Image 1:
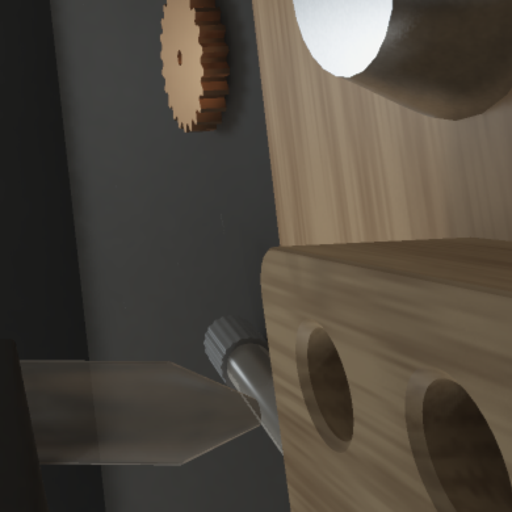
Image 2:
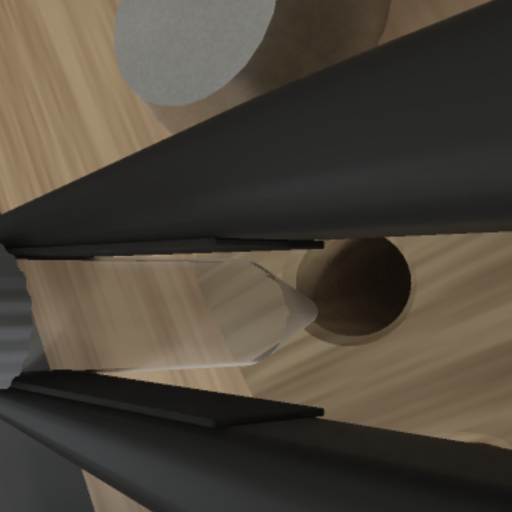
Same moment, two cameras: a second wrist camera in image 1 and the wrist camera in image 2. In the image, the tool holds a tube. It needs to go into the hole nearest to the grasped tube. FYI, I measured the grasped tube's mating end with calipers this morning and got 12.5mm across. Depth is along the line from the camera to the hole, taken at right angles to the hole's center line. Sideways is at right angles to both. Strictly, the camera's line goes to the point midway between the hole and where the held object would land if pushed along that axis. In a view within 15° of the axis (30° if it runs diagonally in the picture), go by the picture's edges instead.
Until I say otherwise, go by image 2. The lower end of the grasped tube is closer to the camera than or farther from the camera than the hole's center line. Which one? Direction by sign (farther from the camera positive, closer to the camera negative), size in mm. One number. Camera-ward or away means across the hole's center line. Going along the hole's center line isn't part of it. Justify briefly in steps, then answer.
Image 2: tip at [305, 311], hole at [344, 282]
Image 1: tip at [257, 412], hole at [322, 383]
Let g be the gap along the axis, d the offset away from image 2's camera, and s the offset downward in image 2
s ≈ 3.5 mm
In image 2 it looks 3.9 mm out along the axis: 0.51 g + 0.86 d - 0.02 s = 3.9
In image 1 it looks 9.0 mm out along the axis: 0.93 g + 0.28 d + 0.25 s = 9.0
Solving: g = 8.9 mm, d = -0.7 mm
=> -0.7
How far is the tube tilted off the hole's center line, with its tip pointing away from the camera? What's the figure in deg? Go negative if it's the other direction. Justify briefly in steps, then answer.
If it were straight, the tube would be seen about 33° from end-on
It's seen about 36° from end-on
Its back end leans 36 - 33 = 3° farther from the camera, so its tip points closer to the camera
=> -3
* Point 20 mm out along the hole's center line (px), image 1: [176, 390]
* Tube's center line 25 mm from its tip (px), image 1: [74, 410]
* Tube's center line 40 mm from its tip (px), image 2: [32, 315]
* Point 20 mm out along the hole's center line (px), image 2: [237, 283]
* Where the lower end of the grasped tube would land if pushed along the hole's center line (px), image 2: [351, 309]
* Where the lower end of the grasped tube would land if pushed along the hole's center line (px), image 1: [323, 408]
